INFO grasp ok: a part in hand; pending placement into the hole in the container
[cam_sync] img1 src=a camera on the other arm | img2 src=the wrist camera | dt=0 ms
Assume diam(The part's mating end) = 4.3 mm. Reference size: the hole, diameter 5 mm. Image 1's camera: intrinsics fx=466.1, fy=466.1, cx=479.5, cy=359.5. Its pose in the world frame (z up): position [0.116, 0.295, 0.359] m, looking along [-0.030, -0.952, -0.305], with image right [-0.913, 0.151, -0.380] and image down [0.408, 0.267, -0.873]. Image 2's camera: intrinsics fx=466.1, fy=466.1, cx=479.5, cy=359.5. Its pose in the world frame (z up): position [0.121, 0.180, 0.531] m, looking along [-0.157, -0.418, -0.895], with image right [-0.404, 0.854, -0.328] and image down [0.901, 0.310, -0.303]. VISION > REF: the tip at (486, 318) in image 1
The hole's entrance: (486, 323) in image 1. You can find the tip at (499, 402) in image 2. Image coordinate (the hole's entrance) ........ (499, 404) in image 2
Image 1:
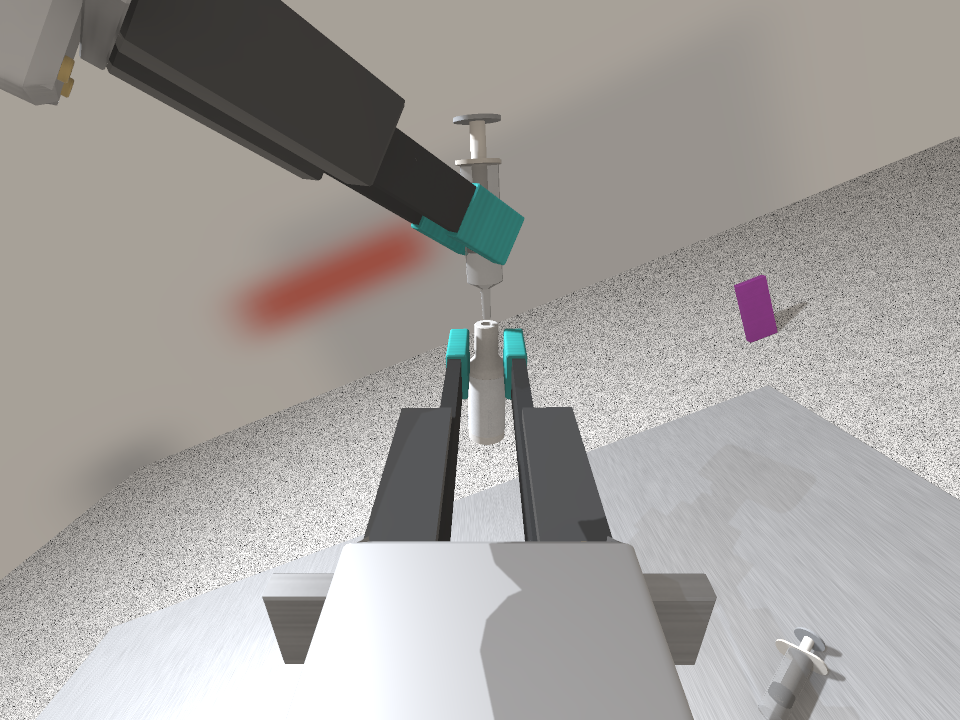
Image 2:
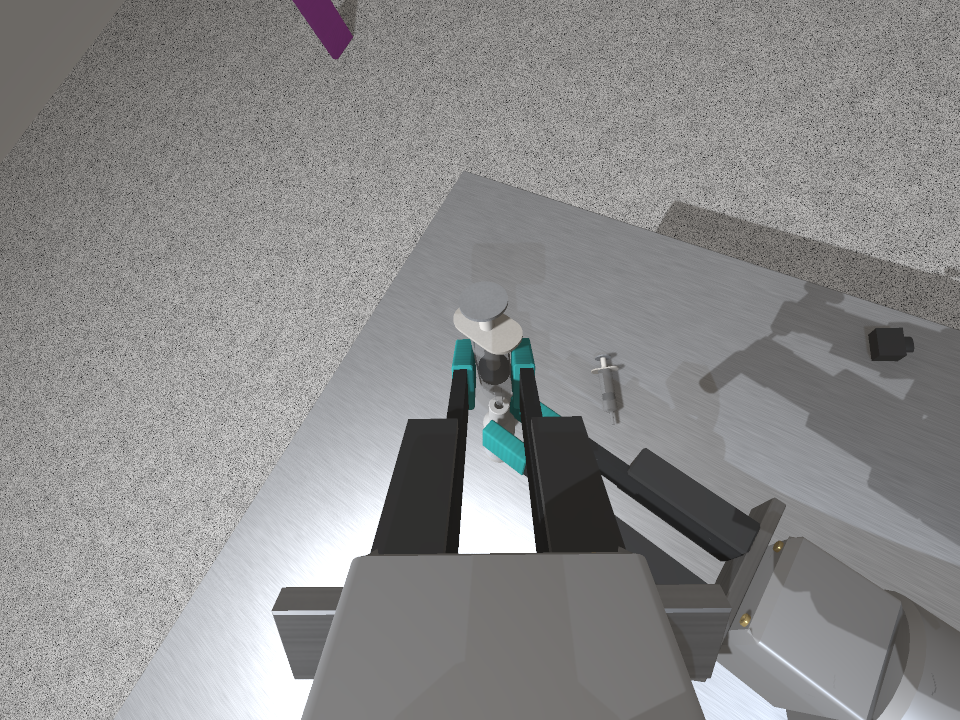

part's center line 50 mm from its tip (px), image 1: (480, 197)
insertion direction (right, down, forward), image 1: [0.01, 0.91, 0.41]
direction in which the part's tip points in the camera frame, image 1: [0.05, 0.93, 0.35]
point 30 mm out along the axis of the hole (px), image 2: (499, 373)
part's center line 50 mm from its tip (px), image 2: (490, 345)
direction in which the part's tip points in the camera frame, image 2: [0.11, 0.55, 0.83]
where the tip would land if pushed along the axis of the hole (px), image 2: (499, 404)
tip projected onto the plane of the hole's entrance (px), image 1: (486, 323)
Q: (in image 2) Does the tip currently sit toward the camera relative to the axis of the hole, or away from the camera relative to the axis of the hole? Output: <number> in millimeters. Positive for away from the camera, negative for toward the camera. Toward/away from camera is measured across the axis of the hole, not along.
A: 0.0
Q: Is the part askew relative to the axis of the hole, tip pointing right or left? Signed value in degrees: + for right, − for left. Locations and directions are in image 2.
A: +4.4
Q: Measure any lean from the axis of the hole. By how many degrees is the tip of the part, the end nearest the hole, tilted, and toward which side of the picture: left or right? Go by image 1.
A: 2.7° to the right
